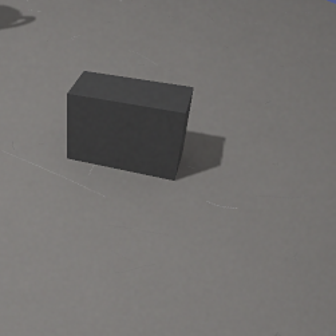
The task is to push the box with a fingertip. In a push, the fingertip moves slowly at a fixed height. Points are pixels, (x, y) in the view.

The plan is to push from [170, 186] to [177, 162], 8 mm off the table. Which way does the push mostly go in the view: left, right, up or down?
up

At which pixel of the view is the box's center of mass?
[127, 124]

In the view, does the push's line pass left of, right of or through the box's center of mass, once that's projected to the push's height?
Right of it

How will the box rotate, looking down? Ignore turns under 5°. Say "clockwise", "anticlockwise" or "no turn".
anticlockwise
